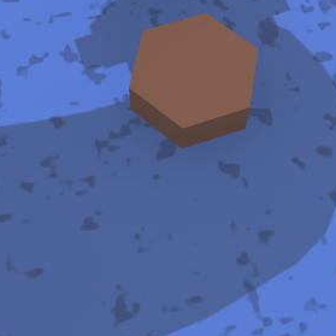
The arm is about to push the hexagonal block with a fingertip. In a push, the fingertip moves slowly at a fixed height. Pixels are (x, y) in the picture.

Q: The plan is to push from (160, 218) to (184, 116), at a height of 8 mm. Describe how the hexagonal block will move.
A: It slides along with almost no turn.
